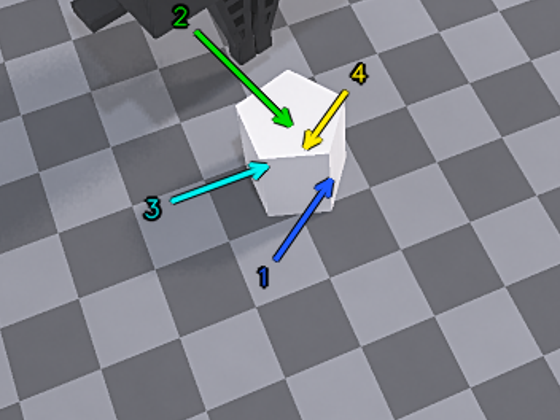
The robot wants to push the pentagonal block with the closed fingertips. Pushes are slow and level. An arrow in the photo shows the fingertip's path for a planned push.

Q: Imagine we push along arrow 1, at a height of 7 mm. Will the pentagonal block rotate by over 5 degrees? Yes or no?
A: Yes

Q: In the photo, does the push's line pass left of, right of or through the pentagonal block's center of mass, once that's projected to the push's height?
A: Right of it

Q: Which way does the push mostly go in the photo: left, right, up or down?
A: up

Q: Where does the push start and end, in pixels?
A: From [276, 258] to [330, 181]
